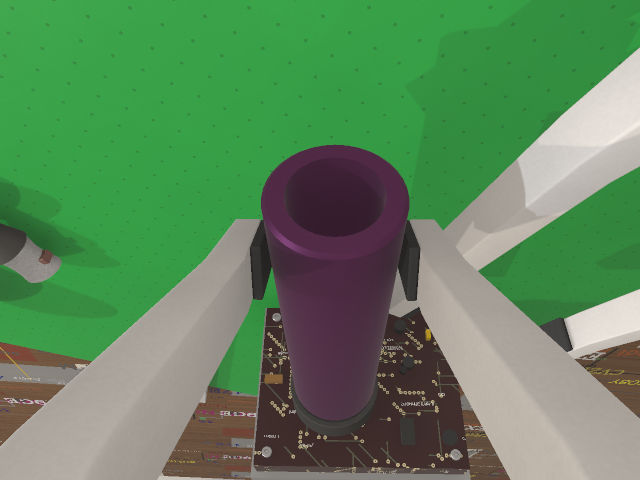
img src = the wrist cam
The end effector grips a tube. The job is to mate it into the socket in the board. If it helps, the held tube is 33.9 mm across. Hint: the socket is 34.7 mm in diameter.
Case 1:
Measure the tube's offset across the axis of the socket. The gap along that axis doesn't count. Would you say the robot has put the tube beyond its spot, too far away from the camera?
No
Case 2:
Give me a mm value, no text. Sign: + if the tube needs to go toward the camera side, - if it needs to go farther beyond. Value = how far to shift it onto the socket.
-2.2
